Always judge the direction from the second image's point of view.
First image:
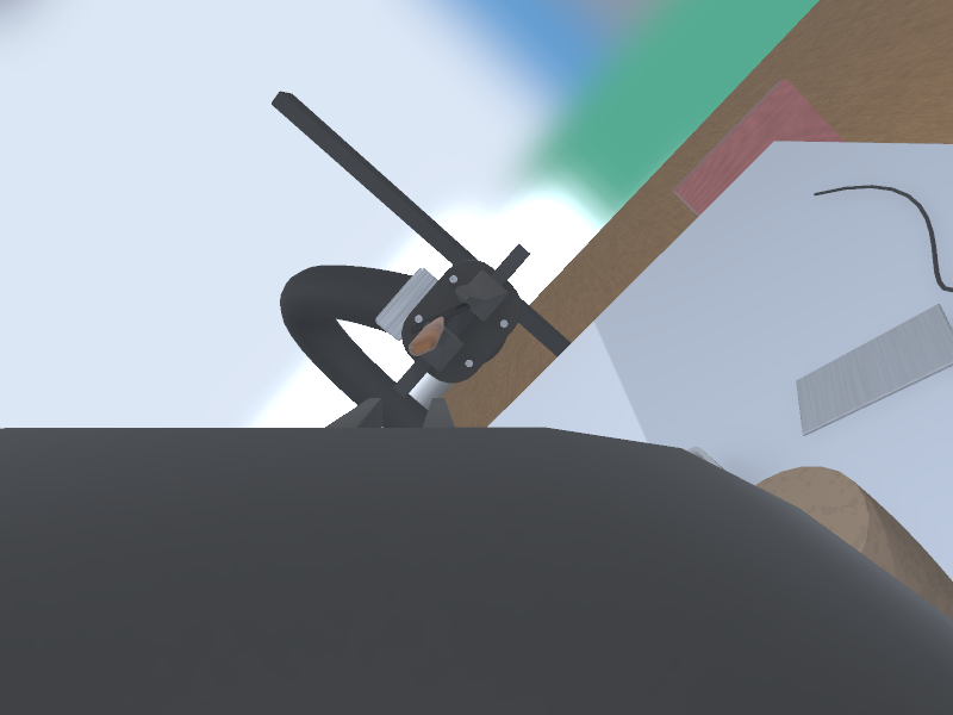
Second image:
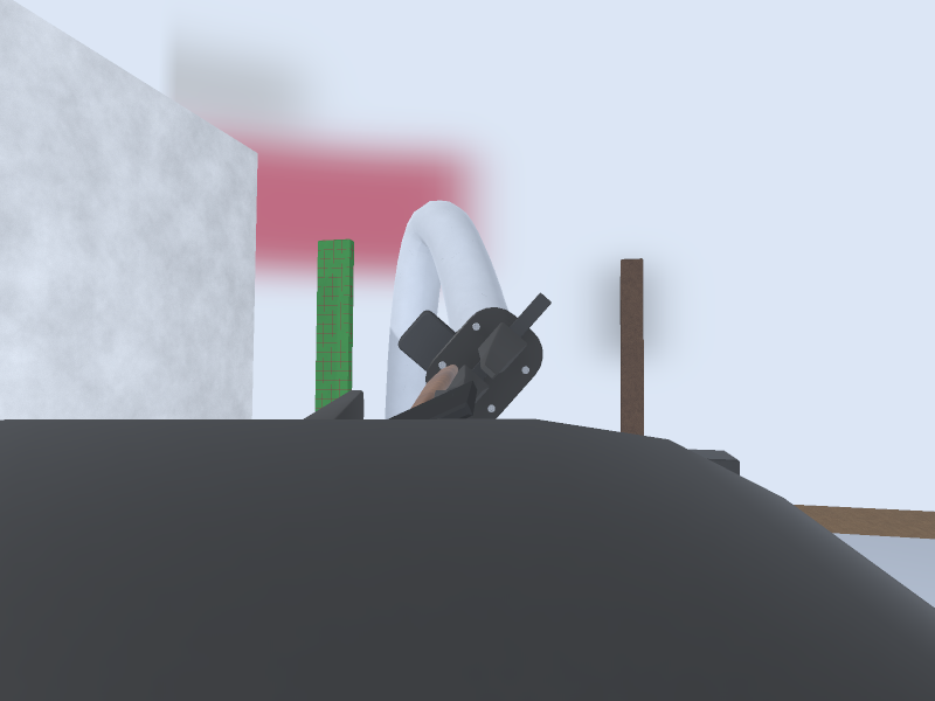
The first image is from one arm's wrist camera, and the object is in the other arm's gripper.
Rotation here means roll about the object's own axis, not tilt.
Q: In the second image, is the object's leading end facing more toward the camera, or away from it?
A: Away
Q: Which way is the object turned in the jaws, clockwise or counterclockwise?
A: Counterclockwise
